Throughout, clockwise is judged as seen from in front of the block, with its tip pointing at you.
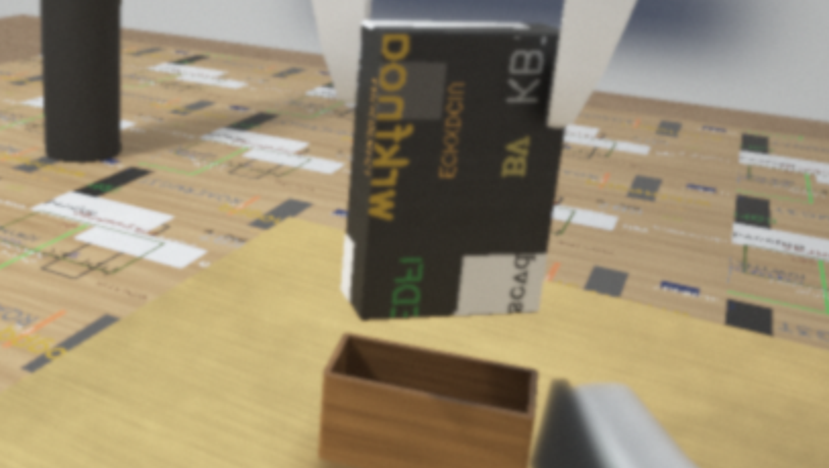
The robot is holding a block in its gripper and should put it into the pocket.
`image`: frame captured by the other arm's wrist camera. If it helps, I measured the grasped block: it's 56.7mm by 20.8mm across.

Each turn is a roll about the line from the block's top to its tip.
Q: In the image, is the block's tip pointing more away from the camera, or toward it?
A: Away
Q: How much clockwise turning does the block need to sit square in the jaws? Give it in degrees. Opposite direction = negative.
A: -29
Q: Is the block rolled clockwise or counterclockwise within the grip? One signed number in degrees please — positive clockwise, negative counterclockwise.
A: +29
